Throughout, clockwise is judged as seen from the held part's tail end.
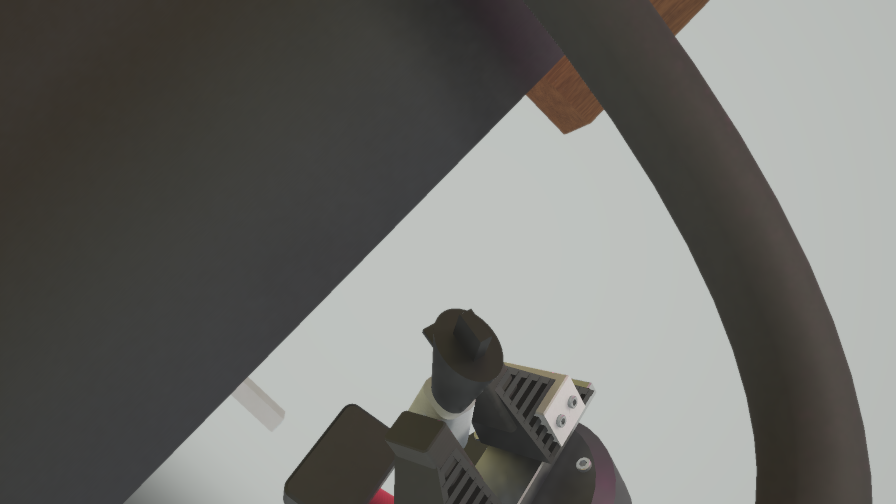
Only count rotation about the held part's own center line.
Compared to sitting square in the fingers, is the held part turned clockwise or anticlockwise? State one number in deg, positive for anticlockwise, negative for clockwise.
+22.6
